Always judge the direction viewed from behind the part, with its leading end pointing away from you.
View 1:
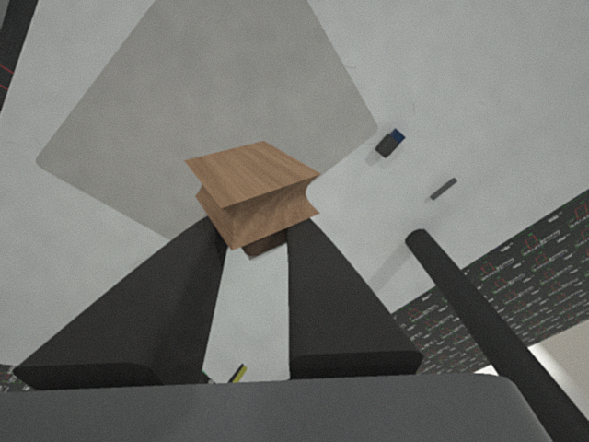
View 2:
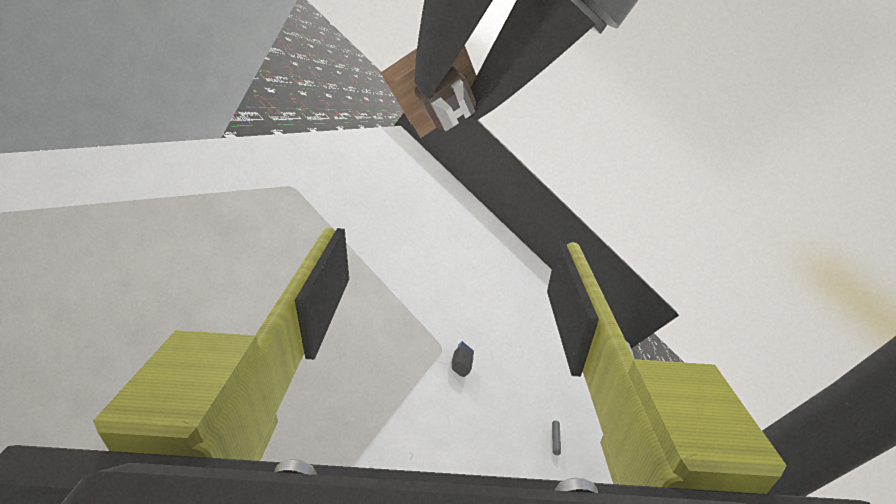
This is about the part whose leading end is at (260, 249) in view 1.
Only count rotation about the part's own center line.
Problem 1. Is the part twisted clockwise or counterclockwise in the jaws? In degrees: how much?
counterclockwise, 31°
